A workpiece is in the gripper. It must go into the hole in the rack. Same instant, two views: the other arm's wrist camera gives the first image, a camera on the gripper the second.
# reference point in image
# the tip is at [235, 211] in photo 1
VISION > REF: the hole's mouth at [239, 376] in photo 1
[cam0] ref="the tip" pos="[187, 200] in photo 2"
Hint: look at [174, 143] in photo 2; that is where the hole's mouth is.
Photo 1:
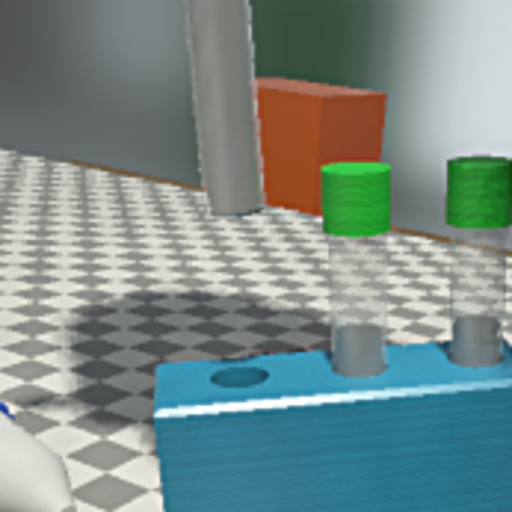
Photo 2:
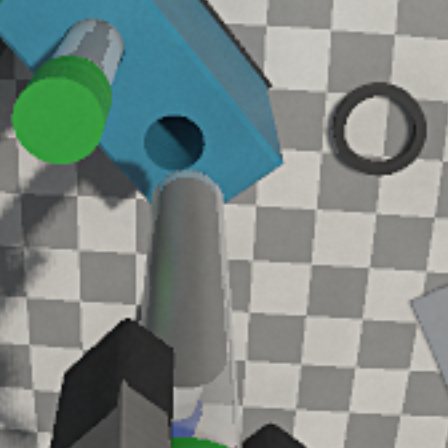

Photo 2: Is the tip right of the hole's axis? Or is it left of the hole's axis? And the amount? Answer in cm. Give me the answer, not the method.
0.36 cm right

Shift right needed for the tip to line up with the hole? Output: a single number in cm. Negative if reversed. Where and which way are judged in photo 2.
-0.36

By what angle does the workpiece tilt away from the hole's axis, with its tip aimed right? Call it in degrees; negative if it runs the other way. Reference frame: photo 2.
-1

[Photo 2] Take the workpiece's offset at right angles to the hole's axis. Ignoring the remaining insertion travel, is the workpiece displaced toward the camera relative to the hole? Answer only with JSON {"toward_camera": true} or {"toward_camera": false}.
{"toward_camera": true}

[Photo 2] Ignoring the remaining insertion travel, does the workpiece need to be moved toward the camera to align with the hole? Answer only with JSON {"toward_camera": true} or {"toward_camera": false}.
{"toward_camera": false}

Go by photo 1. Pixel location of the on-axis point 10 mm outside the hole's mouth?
[237, 339]

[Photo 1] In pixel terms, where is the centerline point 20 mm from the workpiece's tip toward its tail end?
[227, 122]

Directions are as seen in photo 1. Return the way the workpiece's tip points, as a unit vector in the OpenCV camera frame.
[0.04, 0.92, 0.39]

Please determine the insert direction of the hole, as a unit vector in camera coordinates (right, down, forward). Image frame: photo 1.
[0.02, 0.92, 0.39]

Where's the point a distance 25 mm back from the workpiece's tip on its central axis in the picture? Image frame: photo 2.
[186, 266]

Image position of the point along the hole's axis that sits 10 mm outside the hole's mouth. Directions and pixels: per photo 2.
[172, 158]

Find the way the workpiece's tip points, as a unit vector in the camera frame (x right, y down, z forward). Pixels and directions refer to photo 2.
[0.00, -0.53, 0.85]

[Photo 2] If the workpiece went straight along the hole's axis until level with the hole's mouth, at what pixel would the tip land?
[190, 124]

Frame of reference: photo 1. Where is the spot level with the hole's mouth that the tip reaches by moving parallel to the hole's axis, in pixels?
[247, 385]
